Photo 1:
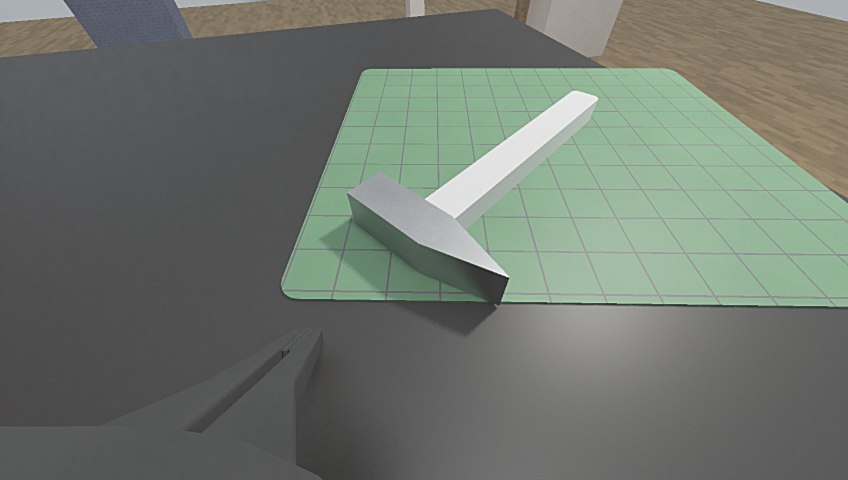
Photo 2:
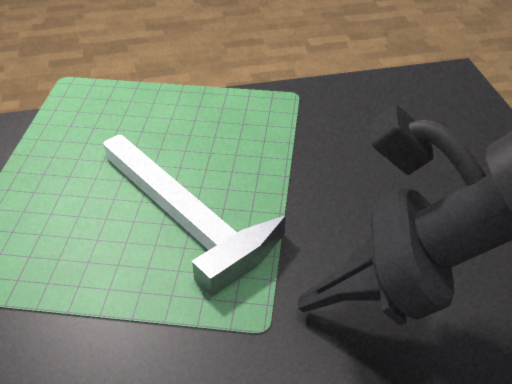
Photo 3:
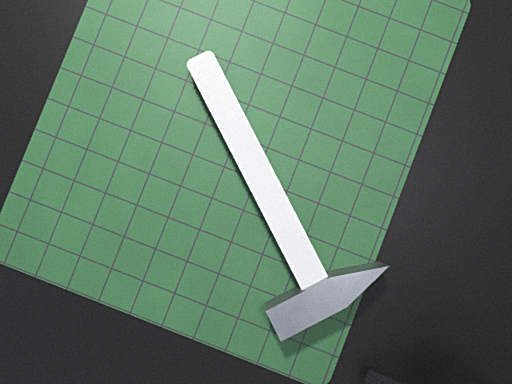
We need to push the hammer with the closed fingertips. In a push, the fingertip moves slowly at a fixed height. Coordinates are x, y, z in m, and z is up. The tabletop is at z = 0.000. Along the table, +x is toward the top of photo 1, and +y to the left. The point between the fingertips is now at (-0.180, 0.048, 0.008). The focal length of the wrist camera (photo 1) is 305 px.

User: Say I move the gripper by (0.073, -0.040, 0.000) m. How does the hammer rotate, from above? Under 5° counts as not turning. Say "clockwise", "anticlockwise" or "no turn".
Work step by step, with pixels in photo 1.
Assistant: The push goes from (309, 336) to (411, 211).
In photo 1, it goes mostly up.
The center of mass is at (430, 218).
The push's line passes left of the center of mass.
Pushing up, left of the center of mass, turns it clockwise.
Answer: clockwise

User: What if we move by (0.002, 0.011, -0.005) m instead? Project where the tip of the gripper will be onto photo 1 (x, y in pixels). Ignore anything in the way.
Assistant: (288, 335)
